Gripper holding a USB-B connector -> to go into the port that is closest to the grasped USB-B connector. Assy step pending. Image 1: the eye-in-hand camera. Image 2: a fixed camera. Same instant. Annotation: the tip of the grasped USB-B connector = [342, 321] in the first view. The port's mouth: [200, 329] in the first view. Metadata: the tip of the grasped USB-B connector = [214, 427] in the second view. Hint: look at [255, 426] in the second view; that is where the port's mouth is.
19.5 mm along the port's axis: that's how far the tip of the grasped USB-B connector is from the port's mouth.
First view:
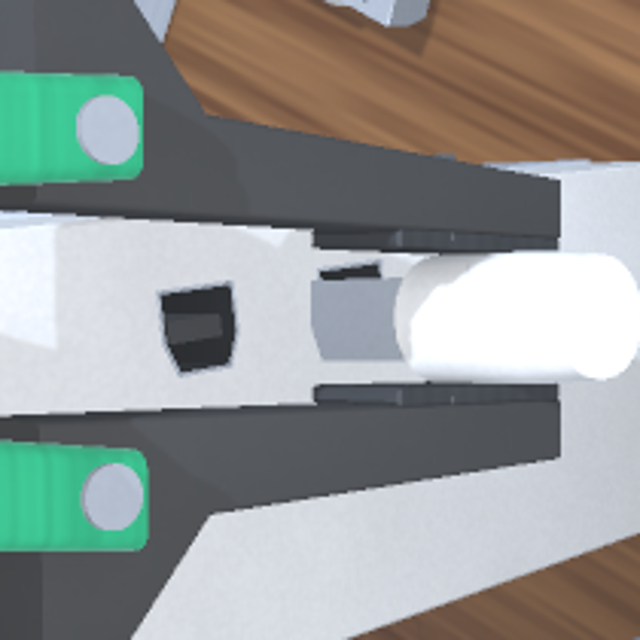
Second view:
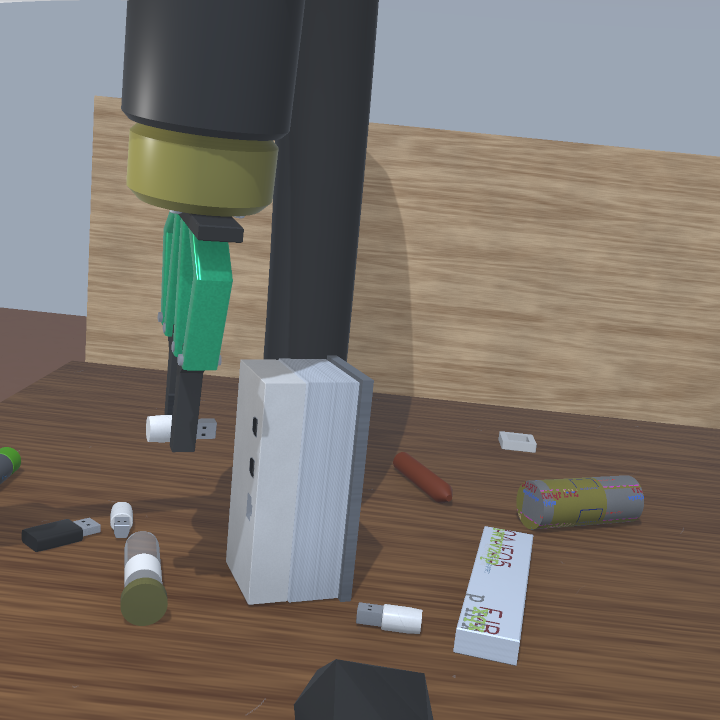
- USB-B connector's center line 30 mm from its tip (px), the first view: [598, 316]
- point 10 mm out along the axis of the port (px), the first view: [272, 330]
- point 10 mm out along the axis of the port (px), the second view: [234, 426]
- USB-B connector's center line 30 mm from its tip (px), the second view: [148, 429]
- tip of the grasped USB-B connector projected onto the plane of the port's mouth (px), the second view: [255, 426]
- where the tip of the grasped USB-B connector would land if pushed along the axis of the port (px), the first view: [198, 319]
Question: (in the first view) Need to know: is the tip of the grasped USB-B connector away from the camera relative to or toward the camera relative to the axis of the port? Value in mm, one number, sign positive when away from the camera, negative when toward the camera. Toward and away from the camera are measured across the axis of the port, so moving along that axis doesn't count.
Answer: -0.2
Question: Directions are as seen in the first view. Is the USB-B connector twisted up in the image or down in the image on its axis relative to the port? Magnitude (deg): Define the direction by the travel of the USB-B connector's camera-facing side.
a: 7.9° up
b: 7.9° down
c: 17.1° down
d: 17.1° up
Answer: a
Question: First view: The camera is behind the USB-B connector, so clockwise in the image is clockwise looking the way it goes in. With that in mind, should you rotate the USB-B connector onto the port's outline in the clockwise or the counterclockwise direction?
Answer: Rotate it in the counterclockwise direction.
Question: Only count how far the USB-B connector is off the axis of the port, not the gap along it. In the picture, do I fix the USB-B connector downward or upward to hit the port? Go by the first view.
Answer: Fix it downward in the picture.
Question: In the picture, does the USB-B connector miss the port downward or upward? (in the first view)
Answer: It misses upward in the picture.
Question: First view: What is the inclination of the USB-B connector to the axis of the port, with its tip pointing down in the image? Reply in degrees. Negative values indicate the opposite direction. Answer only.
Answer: 1.3
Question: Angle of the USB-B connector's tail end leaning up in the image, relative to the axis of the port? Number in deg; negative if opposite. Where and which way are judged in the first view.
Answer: 1.3
